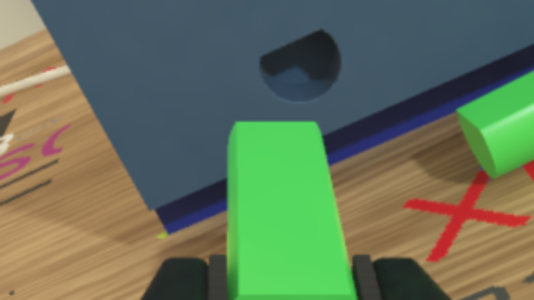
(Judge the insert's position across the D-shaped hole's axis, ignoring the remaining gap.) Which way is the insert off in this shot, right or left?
It's off to the left.
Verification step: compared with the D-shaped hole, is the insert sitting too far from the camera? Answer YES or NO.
YES
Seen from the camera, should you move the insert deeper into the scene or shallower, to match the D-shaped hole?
Shallower
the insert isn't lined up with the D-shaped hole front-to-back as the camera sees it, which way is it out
back, away from the camera
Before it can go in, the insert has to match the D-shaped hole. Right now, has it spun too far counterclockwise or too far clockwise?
clockwise
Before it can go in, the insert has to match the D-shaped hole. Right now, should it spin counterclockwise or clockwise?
counterclockwise
